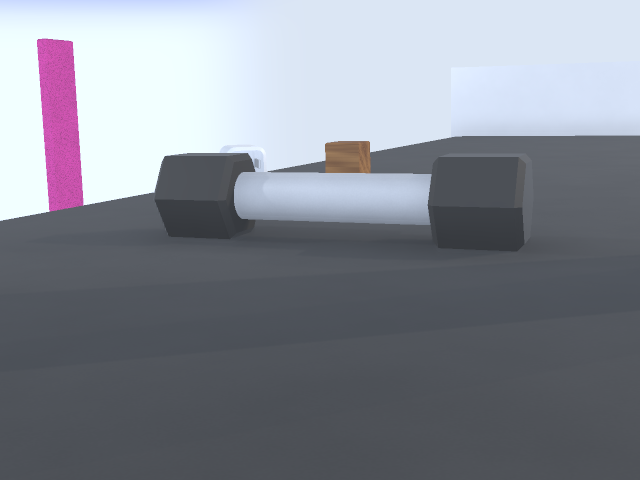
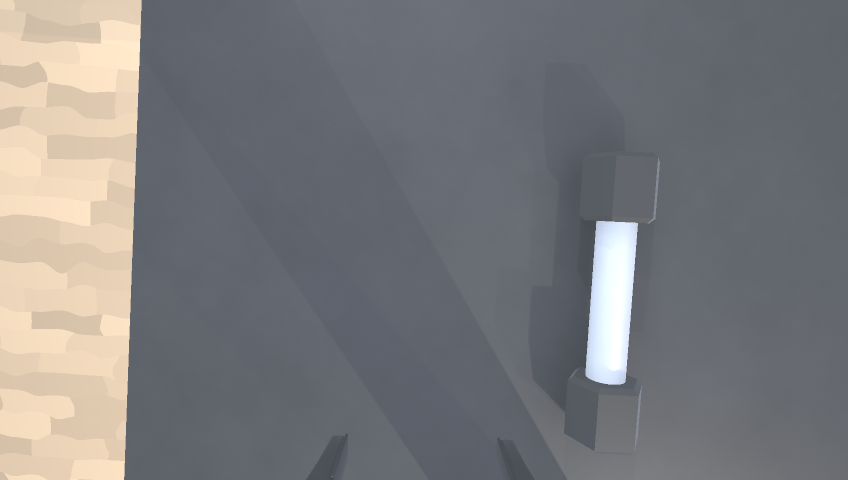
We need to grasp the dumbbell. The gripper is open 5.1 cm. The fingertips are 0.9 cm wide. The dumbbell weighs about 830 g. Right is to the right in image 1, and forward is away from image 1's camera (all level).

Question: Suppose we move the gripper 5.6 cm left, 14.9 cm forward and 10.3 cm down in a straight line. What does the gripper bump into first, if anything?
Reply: Nothing
